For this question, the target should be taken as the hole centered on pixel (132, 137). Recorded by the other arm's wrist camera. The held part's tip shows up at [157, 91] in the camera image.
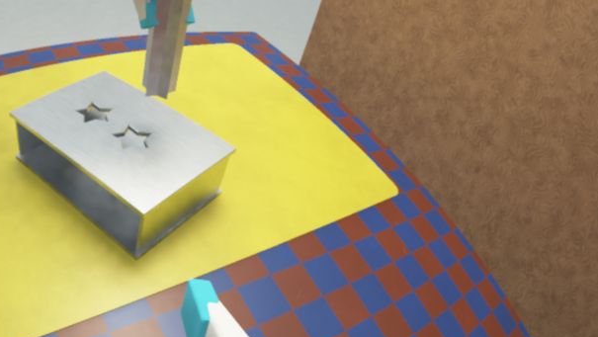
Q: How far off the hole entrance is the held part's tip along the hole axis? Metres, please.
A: 0.033 m

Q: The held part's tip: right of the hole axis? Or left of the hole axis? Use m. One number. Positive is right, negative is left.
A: 0.014

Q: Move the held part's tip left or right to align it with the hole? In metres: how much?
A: 0.014 m left

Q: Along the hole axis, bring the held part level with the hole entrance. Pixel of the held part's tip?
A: [152, 125]

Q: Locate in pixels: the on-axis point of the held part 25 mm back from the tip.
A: [162, 62]

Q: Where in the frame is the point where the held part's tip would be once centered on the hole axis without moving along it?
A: [136, 102]

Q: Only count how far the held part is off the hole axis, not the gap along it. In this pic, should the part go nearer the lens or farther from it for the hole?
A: Nearer

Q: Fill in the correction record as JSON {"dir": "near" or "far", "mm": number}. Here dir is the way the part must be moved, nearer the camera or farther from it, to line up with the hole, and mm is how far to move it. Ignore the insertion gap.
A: {"dir": "near", "mm": 20}

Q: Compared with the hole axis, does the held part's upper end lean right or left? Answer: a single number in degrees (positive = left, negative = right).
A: 0

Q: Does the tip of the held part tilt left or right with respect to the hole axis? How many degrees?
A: 0°

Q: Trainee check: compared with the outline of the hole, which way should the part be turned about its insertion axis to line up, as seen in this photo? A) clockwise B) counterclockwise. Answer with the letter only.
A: B

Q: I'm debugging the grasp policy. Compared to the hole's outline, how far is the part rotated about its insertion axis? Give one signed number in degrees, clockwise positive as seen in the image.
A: 19°
